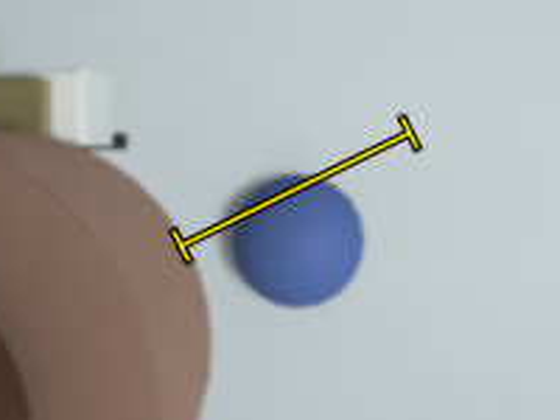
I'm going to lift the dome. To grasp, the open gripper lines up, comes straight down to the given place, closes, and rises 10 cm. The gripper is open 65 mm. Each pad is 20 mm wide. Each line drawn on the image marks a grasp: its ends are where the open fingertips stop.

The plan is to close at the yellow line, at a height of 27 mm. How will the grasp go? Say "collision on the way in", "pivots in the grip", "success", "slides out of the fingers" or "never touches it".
never touches it
